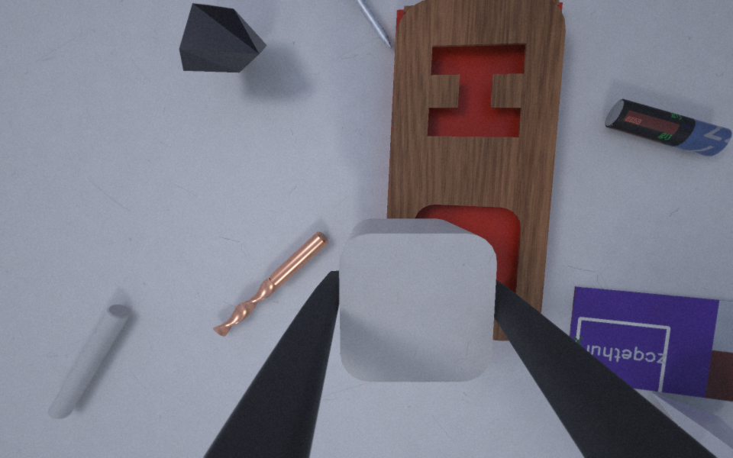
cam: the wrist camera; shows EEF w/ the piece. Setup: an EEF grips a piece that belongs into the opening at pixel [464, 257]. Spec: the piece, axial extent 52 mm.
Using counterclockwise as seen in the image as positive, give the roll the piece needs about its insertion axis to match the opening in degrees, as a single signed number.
-2
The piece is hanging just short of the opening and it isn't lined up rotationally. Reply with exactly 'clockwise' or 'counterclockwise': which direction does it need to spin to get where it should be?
clockwise
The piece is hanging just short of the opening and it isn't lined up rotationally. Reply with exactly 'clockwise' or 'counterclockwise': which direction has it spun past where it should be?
counterclockwise
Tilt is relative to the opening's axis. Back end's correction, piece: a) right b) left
b
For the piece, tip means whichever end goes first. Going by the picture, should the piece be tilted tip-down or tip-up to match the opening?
tip-down
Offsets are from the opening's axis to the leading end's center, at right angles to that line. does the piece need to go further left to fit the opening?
no
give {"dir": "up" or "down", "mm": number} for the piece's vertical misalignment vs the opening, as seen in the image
{"dir": "down", "mm": 6.1}
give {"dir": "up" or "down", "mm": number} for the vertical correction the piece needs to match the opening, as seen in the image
{"dir": "up", "mm": 6.1}
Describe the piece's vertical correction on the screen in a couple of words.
Move it up
